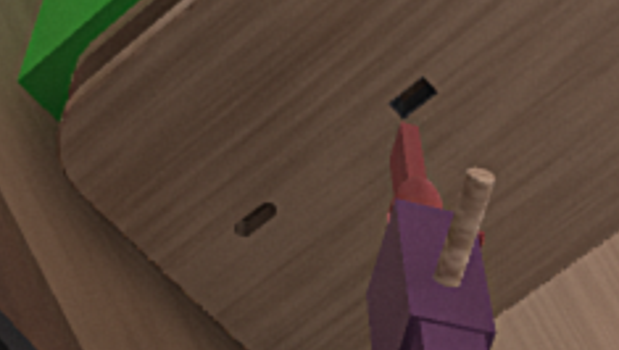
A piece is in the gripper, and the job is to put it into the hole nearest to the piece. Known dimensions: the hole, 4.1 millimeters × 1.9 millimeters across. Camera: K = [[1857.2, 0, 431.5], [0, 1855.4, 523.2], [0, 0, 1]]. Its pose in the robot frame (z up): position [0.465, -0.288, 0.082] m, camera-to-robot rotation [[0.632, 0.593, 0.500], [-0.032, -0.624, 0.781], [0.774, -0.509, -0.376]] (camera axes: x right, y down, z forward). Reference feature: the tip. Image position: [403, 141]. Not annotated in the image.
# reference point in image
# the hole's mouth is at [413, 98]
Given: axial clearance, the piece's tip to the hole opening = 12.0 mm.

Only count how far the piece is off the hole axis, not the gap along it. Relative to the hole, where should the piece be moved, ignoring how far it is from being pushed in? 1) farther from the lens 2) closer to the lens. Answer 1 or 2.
1
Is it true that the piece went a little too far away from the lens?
No
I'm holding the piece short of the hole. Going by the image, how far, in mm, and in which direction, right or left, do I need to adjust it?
1.1 mm, right
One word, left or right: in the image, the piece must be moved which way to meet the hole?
right
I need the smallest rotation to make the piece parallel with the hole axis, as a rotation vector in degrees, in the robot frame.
[3, 0, 0]
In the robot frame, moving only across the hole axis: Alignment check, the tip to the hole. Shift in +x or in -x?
+x
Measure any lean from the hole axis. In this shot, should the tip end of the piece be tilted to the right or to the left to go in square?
It should be tilted to the right.
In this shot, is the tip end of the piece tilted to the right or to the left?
It's tilted to the left.
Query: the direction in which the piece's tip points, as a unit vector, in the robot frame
[-0.01, 1.00, -0.05]
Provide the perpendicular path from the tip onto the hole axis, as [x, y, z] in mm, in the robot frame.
[1.9, 0.0, 0.0]
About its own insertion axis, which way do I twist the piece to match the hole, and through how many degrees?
Clockwise, through 34 degrees.
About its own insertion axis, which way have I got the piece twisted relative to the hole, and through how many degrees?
Counterclockwise, through 34 degrees.
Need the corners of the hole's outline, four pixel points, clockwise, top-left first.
[390, 103], [423, 78], [435, 92], [403, 117]
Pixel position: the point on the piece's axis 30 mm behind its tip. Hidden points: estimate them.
[427, 310]
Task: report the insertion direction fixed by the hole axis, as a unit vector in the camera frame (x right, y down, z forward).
[-0.03, -0.62, 0.78]
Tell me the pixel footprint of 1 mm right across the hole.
10.4
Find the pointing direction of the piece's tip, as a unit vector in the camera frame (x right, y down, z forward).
[-0.07, -0.60, 0.79]
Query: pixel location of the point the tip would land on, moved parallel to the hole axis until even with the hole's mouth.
[401, 84]
